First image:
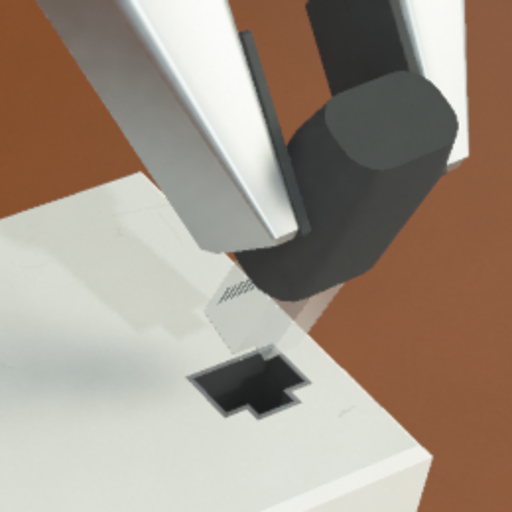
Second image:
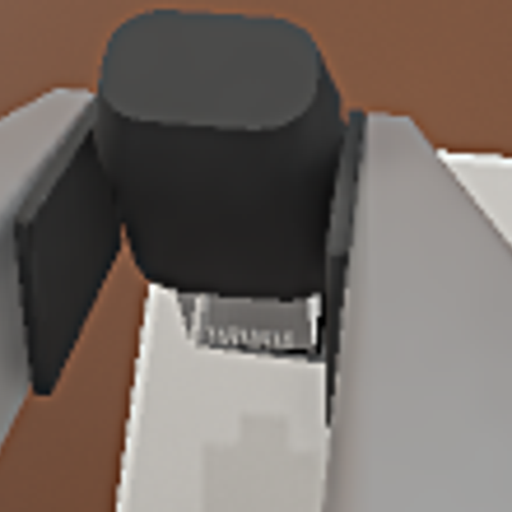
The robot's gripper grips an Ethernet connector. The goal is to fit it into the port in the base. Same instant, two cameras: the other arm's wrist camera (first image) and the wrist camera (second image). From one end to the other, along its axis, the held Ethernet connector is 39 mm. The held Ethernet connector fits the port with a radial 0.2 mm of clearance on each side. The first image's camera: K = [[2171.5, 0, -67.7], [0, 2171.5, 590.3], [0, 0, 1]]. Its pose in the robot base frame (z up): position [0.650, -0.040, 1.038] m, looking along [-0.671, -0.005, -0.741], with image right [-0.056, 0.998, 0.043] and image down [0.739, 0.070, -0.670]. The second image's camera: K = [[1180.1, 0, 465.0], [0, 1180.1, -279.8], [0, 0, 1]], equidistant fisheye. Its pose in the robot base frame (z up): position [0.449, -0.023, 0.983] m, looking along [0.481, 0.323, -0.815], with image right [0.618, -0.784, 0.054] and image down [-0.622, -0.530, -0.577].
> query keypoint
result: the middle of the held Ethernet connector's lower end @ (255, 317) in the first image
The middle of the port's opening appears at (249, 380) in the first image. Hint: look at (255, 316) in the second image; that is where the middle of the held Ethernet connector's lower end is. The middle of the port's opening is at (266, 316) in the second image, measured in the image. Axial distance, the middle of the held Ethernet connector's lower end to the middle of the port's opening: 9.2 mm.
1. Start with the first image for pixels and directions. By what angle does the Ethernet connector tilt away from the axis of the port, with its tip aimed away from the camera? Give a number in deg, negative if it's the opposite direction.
14
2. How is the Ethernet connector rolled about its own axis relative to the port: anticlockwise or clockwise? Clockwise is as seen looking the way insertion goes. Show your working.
Across its tip, its midline runs from (235, 288) to (275, 347)
Matched to the port, that would run from (236, 288) to (273, 347)
So it's rolled about 3° anticlockwise
So: anticlockwise
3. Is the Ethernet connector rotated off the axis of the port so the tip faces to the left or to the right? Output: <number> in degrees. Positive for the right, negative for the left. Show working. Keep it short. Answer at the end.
Tip at (255, 317)
30 mm back along its center line: (357, 170)
If it were straight, that would be at (297, 107)
The difference has a component of 71.0 px to the right
At about 9.34 px/mm, that's 71.0 / 9.34 = 7.6 mm
Its rear end leans asin(7.6 / 30) = 15° that way, so its tip points to the left
So: -15
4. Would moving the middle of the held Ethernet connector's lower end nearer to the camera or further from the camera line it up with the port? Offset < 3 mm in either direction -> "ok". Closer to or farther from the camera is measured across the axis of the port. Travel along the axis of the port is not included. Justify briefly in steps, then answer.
Tip at (255, 317), port at (249, 380)
Gap along the axis ≈ 9.2 mm
Pushed straight in, it lands at (243, 375)
Its miss has a component of 3.8 px further from the camera
Scale that way ≈ 5.44 px/mm
Offset = 3.8 / 5.44 = 0.7 mm
So: ok
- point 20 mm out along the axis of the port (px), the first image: (275, 251)
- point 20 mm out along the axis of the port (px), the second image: (242, 291)
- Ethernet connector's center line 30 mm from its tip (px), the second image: (221, 140)
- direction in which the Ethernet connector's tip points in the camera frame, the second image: [-0.05, 0.82, 0.57]
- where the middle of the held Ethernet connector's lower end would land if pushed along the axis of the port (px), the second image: (266, 326)
